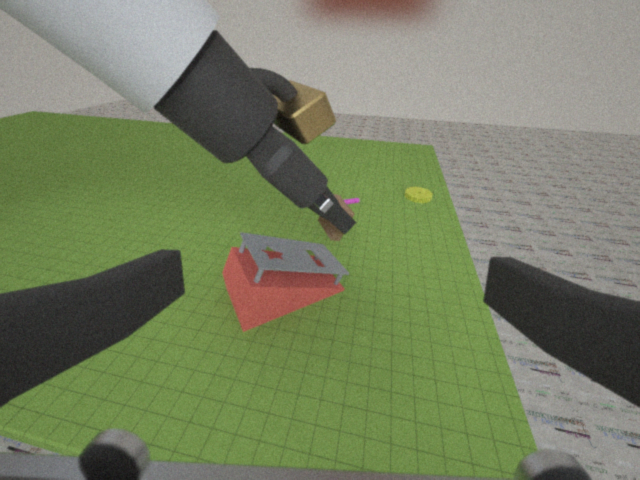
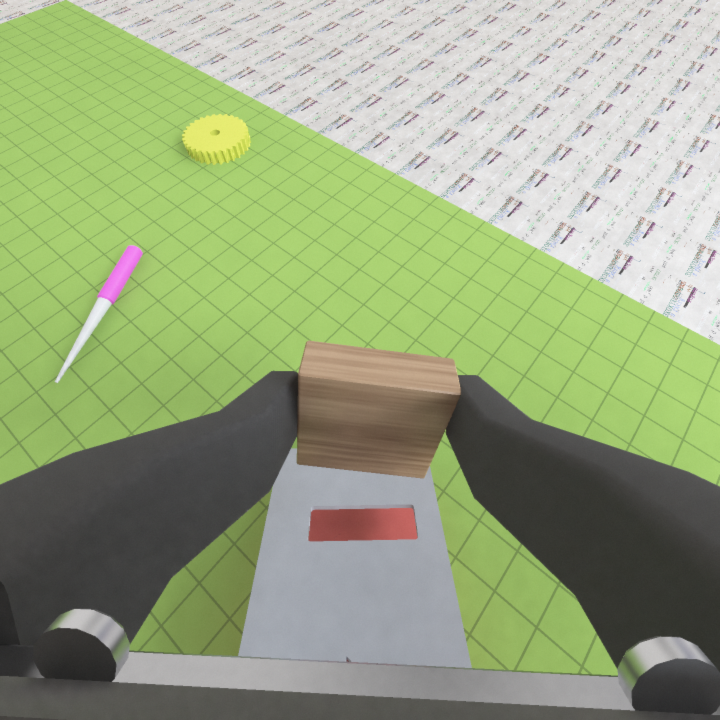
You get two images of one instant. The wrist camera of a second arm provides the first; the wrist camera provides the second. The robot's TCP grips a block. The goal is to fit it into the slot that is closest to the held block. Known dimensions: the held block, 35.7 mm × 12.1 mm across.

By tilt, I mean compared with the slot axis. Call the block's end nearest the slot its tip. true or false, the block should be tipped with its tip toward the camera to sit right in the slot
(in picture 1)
true
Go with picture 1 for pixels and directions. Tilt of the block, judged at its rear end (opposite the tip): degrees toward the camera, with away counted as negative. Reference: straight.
10°
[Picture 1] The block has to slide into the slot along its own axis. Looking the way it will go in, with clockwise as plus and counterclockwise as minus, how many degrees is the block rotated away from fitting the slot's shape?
+3°
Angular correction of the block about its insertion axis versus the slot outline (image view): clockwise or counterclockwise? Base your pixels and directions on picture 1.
counterclockwise
